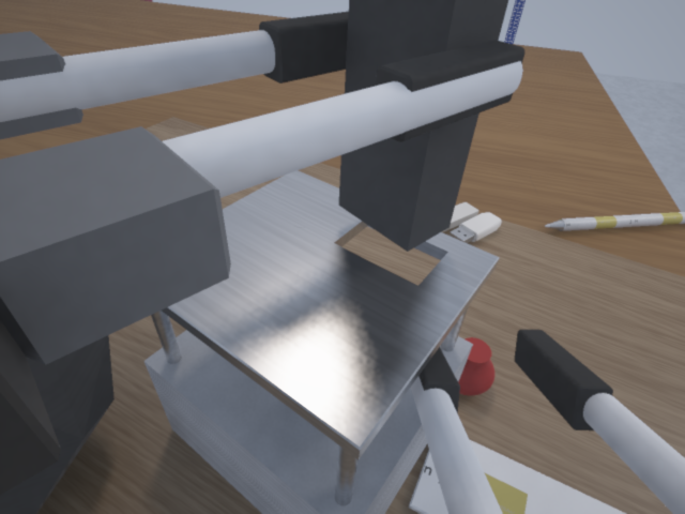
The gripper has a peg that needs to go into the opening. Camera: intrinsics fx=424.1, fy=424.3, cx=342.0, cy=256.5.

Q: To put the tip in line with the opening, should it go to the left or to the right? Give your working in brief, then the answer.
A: Tip at (392, 216), opening at (390, 247)
Gap along the axis ≈ 7.3 mm
Pushed straight in, it lands at (389, 234)
Its miss has a component of 3.0 px to the left
Scale that way ≈ 3.11 px/mm
Offset = 3.0 / 3.11 = 1.0 mm
So: Right
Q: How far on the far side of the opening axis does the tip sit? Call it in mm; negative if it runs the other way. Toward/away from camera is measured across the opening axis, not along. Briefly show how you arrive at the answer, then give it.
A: Tip at (392, 216), opening at (390, 247)
Gap along the axis ≈ 7.3 mm
Pushed straight in, it lands at (389, 234)
Its miss has a component of 12.8 px further from the camera
Scale that way ≈ 1.87 px/mm
Offset = 12.8 / 1.87 = 6.8 mm
So: +6.8
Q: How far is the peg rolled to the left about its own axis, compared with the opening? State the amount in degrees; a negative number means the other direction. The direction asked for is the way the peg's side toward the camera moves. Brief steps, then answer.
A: Across its tip, its midline runs from (360, 195) to (429, 239)
Matched to the opening, that would run from (354, 199) to (435, 234)
So it's rolled about 12° to the left
So: +12
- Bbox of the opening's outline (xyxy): [333, 215, 448, 285]
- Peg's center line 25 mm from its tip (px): (403, 142)
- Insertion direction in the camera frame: [-0.05, 0.76, 0.64]
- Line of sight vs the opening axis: 52°
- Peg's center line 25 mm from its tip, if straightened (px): (403, 142)
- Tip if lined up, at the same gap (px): (393, 228)
